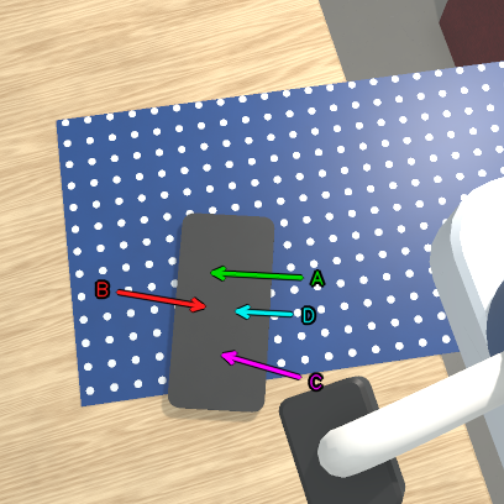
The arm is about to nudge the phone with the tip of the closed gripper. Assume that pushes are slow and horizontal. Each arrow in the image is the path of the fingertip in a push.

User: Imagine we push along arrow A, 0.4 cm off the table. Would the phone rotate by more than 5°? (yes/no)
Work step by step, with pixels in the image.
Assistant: The push goes from (301, 277) to (213, 272).
In the image, it goes mostly left.
The center of mass is at (222, 310).
The push's line passes above the center of mass.
Pushing left, above the center of mass, turns it counterclockwise.
Answer: yes
